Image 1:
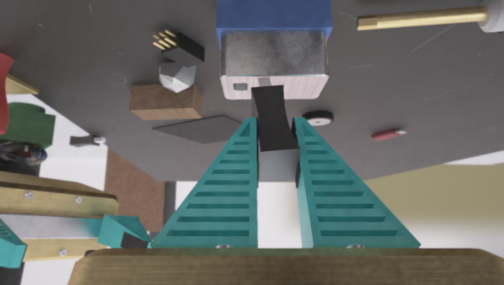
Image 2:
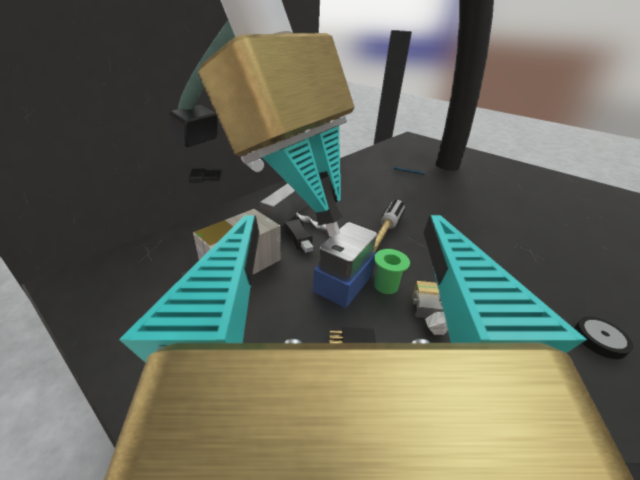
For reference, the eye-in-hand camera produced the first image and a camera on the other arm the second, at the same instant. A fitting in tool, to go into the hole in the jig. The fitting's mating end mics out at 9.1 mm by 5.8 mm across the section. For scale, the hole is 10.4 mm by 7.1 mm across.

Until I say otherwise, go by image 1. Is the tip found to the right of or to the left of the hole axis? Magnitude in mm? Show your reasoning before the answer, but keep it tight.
Tip at (263, 85), hole at (240, 87)
Gap along the axis ≈ 3.0 mm
Pushed straight in, it lands at (263, 79)
Its miss has a component of 23.4 px to the right
Scale that way ≈ 2.0 px/mm
Offset = 23.4 / 2.0 = 11.7 mm
=> 11.7 mm right
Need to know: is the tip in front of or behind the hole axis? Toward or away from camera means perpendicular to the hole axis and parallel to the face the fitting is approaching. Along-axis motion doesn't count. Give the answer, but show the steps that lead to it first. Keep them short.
Image 1: tip at (263, 85), hole at (240, 87)
Image 2: tip at (335, 234), hole at (337, 247)
Let g be the gap along the axis, d the offset away from image 1's camera, and s the offset to the right in image 1
s ≈ 11.7 mm
In image 1 it looks -1.1 mm out along the axis: 0.93 g + 0.38 d - 0.01 s = -1.1
In image 2 it looks -3.6 mm across the axis (right is positive): 0.89 d + 0.45 s = -3.6
Solving: g = 3.0 mm, d = -10.0 mm
=> In front
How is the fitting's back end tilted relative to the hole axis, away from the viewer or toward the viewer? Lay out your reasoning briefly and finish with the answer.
If it were straight, the fitting would be seen about 68° from end-on
It's seen about 38° from end-on
Its back end leans 68 - 38 = 30° toward the viewer, so its tip points away from the viewer
=> Toward
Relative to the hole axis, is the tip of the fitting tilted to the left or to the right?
Left
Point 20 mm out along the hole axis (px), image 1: (240, 124)
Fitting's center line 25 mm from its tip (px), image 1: (270, 120)
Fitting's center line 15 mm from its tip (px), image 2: (329, 219)
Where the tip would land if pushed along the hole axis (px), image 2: (334, 237)
